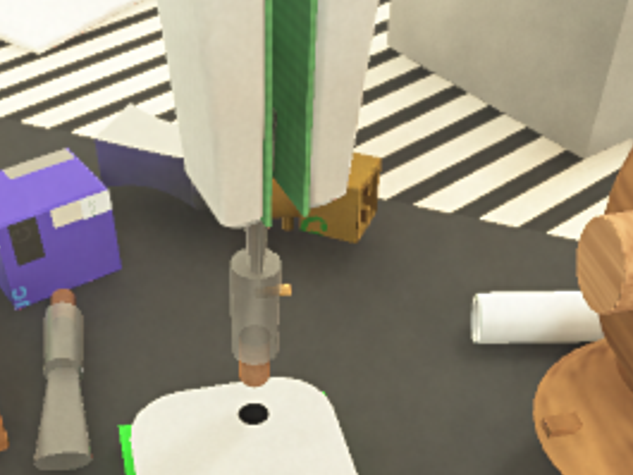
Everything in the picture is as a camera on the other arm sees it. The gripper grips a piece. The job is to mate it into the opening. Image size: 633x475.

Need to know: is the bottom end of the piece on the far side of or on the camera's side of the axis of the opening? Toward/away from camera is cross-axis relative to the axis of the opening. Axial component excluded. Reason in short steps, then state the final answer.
Tip at (254, 377), opening at (253, 413)
Gap along the axis ≈ 7.8 mm
Pushed straight in, it lands at (255, 408)
Its miss has a component of 5.1 px away from the camera
Scale that way ≈ 3.86 px/mm
Offset = 5.1 / 3.86 = 1.3 mm
Answer: far side

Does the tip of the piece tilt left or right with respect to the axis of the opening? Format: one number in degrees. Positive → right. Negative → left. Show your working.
Tip at (254, 377)
30 mm back along its center line: (256, 233)
If it were straight, that would be at (249, 231)
The difference has a component of 7.1 px right
At about 6.59 px/mm, that's 7.1 / 6.59 = 1.1 mm
Its top leans asin(1.1 / 30) = 2° that way, so its tip points left
Answer: -2

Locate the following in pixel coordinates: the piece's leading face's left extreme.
(239, 377)

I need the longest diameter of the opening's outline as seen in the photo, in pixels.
31 px

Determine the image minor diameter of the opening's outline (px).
22 px

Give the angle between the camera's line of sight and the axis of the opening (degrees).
45 degrees

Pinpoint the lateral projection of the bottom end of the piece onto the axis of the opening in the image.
(252, 382)
